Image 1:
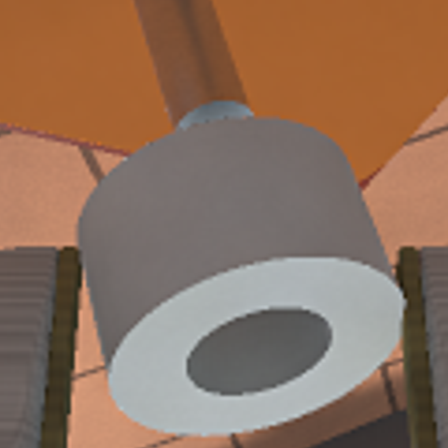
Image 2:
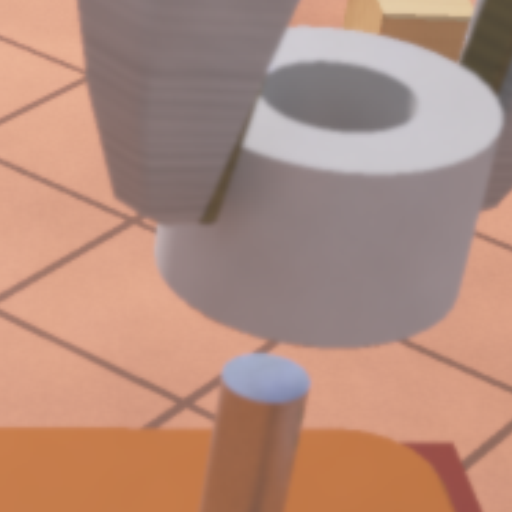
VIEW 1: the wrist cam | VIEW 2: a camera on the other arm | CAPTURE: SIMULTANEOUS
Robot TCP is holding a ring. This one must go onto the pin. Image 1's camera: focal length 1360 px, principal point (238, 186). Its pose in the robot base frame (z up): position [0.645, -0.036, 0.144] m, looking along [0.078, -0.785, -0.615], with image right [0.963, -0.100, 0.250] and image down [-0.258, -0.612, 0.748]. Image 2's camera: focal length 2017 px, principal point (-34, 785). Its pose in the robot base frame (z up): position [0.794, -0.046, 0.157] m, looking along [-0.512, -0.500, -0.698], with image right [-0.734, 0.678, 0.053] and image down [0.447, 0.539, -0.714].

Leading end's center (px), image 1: (216, 213)
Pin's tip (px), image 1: (215, 129)
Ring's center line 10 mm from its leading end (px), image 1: (241, 293)
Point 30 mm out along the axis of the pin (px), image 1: (293, 366)
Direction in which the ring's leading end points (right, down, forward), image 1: [-0.25, -0.75, 0.61]
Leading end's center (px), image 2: (305, 268)
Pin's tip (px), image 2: (266, 377)
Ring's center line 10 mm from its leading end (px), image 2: (324, 169)
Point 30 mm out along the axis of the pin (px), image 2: (320, 79)
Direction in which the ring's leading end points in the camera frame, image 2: [-0.05, 0.72, 0.70]
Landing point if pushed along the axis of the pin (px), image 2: (286, 370)
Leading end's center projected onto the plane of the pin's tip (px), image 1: (191, 133)

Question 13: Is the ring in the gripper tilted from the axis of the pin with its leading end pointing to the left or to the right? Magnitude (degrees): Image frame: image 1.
0.2 degrees right

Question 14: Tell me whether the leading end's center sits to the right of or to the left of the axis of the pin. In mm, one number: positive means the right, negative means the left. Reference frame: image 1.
-2.5

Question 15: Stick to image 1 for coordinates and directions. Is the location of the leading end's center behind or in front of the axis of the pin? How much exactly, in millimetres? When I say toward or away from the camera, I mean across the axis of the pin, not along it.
0.6 mm in front

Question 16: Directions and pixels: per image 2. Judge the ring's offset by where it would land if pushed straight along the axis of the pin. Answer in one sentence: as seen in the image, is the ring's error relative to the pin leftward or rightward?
Its error is rightward.

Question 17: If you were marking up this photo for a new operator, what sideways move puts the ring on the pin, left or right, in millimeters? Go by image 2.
Left, 1.8 mm
